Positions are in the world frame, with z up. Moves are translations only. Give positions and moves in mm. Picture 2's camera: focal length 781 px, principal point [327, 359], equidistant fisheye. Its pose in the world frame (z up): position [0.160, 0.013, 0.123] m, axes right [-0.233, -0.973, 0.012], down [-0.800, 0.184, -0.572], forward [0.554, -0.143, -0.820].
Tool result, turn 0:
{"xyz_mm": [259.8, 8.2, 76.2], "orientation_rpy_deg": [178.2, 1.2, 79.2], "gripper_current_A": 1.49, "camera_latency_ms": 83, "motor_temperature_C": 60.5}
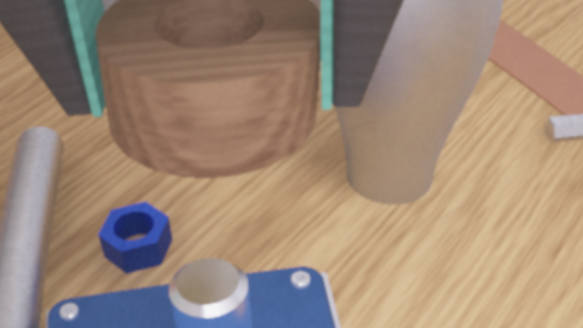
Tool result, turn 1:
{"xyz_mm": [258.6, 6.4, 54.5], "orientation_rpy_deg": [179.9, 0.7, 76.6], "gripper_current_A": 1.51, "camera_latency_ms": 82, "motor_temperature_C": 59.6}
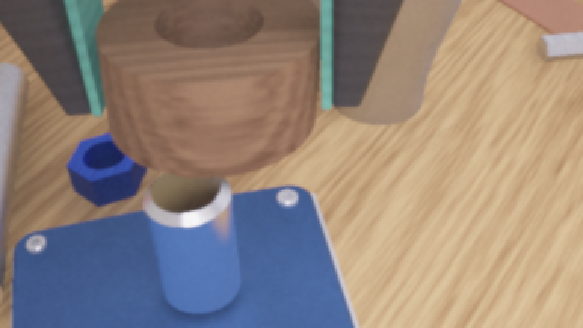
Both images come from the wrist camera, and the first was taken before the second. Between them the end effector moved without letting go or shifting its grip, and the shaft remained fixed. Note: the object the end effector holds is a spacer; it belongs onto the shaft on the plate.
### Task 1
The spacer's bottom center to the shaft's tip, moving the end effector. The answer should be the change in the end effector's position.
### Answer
[-0.8, 5.9, -14.3]
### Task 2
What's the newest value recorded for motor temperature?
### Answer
59.6 C
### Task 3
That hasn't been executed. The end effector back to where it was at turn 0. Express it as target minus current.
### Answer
[1.2, 1.8, 21.7]
